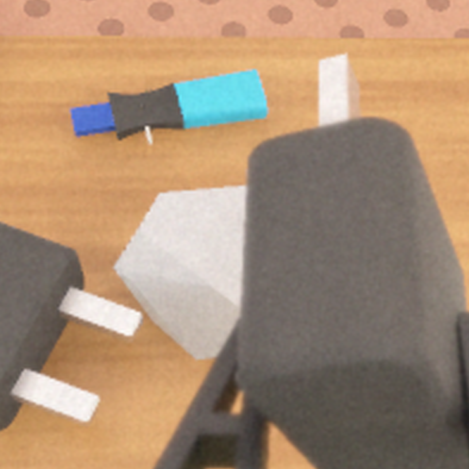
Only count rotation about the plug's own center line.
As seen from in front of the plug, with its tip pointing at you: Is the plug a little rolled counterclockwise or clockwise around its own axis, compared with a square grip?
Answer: clockwise
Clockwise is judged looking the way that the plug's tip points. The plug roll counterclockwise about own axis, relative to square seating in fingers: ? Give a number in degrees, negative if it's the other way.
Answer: 17.7
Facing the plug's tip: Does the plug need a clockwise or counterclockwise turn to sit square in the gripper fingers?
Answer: counterclockwise
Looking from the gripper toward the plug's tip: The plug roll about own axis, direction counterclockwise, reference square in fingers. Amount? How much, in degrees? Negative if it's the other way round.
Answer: 17.7
